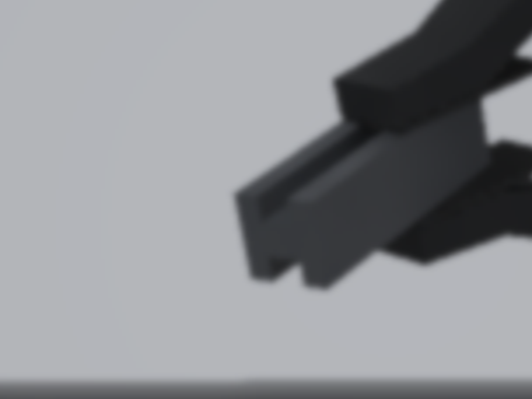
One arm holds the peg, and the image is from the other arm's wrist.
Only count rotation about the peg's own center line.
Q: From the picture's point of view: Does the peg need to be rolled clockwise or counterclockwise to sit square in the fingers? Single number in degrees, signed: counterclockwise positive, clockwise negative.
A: 2
